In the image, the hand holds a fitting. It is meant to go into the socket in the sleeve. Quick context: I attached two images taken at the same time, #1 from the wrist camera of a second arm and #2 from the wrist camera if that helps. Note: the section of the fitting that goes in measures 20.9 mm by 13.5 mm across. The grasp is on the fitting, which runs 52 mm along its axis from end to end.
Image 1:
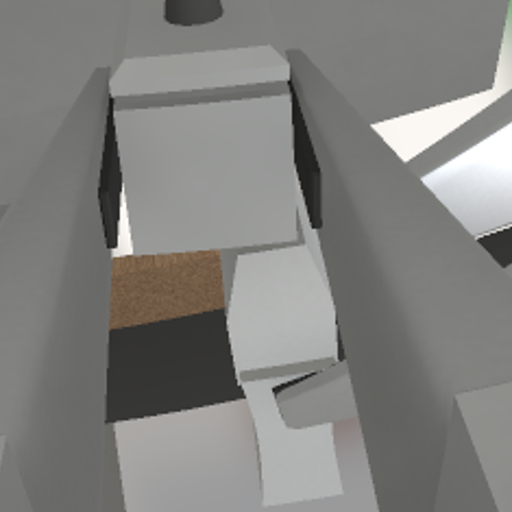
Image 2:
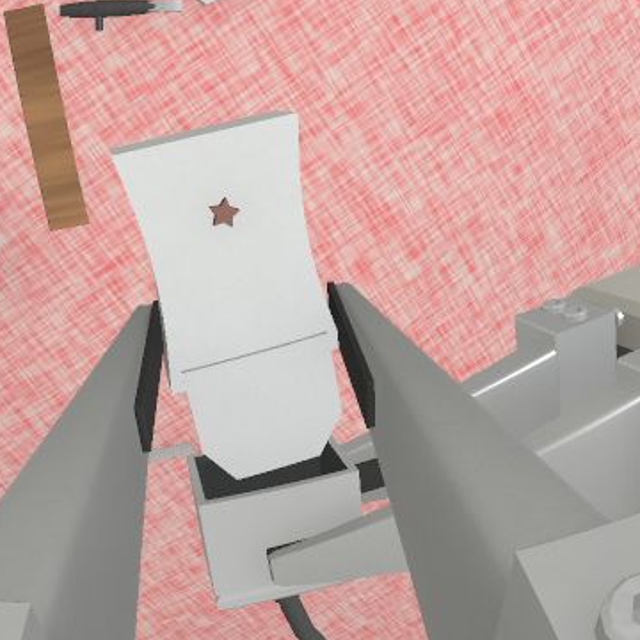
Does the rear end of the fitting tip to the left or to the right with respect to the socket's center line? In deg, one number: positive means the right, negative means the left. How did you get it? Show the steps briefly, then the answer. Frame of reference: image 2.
Tip at [272, 454]
50 mm back along its center line: [202, 143]
If it were straight, that would be at [228, 137]
The difference has a component of 26.5 px to the left
At about 7.14 px/mm, that's 26.5 / 7.14 = 3.7 mm
Its rear end leans asin(3.7 / 50) = 4° that way, so its tip points to the right
Final answer: -4
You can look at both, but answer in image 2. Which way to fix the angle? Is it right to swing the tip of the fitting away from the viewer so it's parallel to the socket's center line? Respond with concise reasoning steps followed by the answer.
If it were straight, the fitting would be seen about 62° from end-on
It's seen about 58° from end-on
Its rear end leans 62 - 58 = 4° toward the viewer, so its tip points away from the viewer
Final answer: no
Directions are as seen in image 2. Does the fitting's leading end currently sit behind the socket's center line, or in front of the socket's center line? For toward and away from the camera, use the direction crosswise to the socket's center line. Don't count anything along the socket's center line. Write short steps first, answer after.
Image 2: tip at [272, 454], socket at [267, 464]
Image 1: tip at [266, 217], socket at [210, 189]
Let g be the gap along the axis, d the offset away from image 2's camera, and s the offset to the right in image 2
s ≈ 1.0 mm
In image 2 it looks 1.4 mm out along the axis: 0.88 g + 0.48 d = 1.4
In image 1 it looks 6.8 mm across the axis (right is positive): -0.99 d + 0.16 s = 6.8
Solving: g = 5.2 mm, d = -6.7 mm
Final answer: in front
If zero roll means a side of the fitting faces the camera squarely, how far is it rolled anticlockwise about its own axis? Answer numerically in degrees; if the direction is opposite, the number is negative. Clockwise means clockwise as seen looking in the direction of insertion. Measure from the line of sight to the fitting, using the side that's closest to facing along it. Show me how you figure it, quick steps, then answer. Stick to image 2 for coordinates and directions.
Across its tip, its midline runs from [232, 466] to [312, 442]
Square to the camera, that would run from [231, 463] to [313, 445]
So it's rolled about 7° anticlockwise
Final answer: 7
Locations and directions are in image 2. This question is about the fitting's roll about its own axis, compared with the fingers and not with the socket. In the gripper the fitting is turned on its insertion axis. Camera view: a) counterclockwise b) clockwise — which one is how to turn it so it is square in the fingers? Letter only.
b
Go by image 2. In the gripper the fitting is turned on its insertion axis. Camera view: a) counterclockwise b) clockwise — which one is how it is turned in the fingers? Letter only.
a
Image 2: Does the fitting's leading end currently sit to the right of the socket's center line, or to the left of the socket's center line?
right
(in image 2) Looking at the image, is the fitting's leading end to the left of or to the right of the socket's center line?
right
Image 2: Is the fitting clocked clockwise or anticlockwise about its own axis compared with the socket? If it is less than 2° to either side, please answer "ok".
ok
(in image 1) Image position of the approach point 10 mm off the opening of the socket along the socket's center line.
[215, 251]
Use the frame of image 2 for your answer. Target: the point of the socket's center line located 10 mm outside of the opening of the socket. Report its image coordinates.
[260, 412]
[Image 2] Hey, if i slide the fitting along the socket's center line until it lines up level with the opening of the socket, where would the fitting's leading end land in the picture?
[276, 482]
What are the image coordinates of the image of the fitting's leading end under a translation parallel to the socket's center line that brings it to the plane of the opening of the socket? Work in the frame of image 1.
[264, 183]
